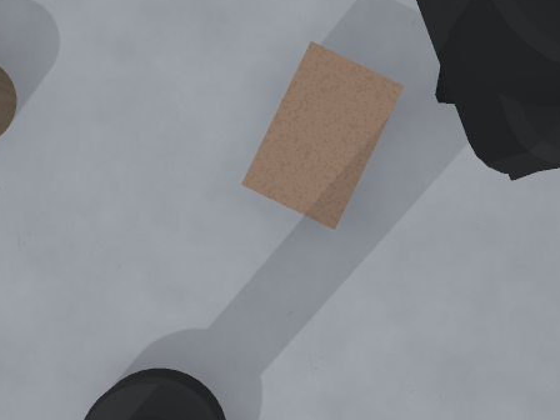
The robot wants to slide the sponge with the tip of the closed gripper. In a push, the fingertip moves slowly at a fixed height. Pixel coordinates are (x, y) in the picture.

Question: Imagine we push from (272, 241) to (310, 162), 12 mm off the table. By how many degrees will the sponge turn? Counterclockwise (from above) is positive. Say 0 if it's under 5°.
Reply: 0
